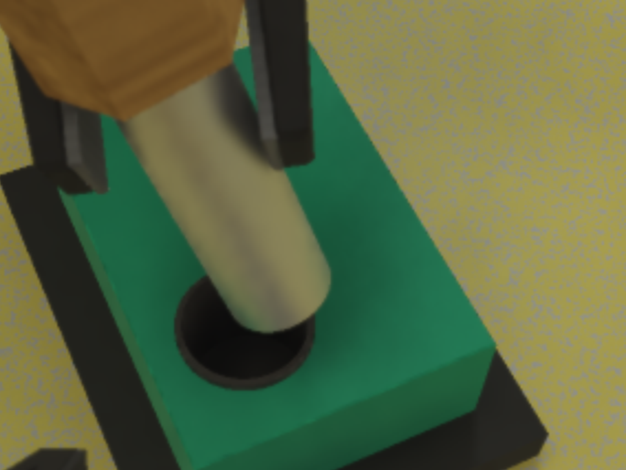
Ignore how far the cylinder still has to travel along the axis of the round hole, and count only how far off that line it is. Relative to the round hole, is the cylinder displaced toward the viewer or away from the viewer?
Toward the viewer
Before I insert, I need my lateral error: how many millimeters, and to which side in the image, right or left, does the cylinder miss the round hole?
6.6 mm, right
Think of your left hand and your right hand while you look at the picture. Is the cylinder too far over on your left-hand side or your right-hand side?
It's too far over on the right-hand side.
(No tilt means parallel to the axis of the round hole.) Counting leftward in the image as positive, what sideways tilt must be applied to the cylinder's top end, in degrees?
-18°
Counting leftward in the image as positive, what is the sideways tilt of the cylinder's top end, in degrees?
18°
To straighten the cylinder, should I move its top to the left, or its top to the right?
Top to the right
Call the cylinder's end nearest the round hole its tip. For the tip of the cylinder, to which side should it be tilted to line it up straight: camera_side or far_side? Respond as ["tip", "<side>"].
["tip", "far_side"]
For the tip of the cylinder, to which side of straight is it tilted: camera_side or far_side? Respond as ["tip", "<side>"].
["tip", "camera_side"]
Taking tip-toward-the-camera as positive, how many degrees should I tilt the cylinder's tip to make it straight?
-9 degrees
